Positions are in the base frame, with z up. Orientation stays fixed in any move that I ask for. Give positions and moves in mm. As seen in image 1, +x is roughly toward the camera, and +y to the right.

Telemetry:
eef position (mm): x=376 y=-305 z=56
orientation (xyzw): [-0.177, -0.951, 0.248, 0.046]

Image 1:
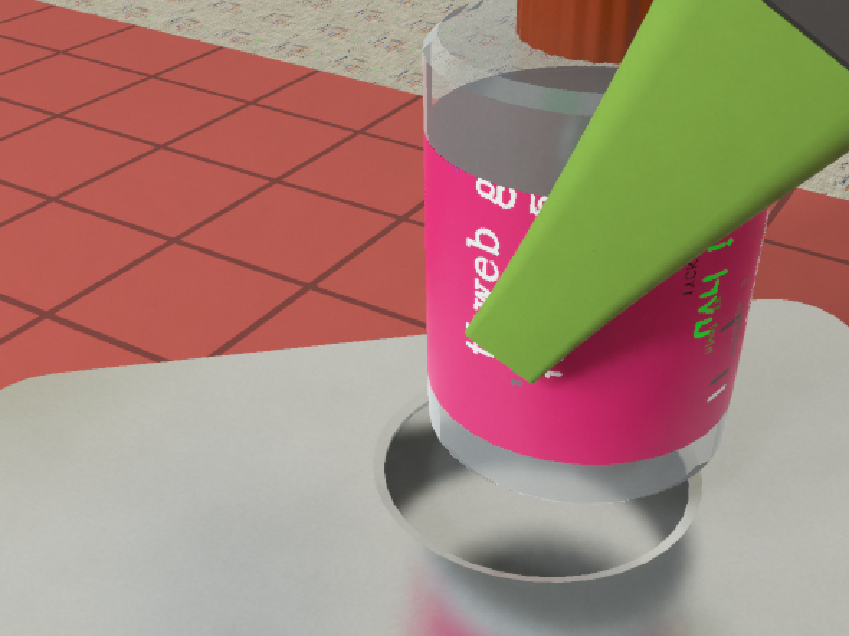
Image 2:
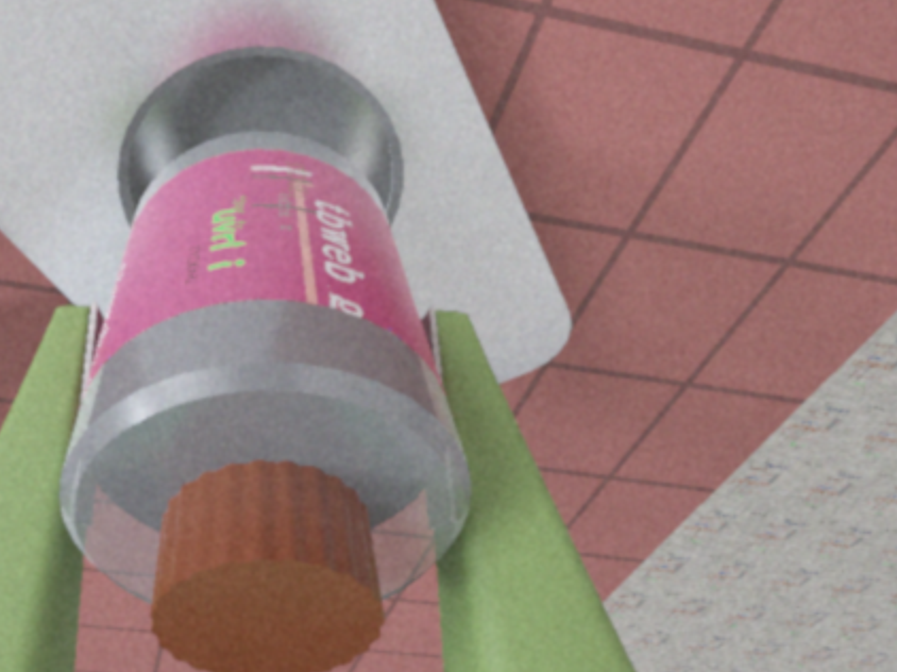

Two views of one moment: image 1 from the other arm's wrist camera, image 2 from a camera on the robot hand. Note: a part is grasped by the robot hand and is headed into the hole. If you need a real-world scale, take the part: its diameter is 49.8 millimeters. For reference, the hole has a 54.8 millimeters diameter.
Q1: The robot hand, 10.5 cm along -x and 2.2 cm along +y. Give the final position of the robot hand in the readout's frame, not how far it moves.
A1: x=271 y=-283 z=56

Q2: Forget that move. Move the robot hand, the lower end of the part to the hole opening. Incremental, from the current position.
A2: x=-2 y=-5 z=-13
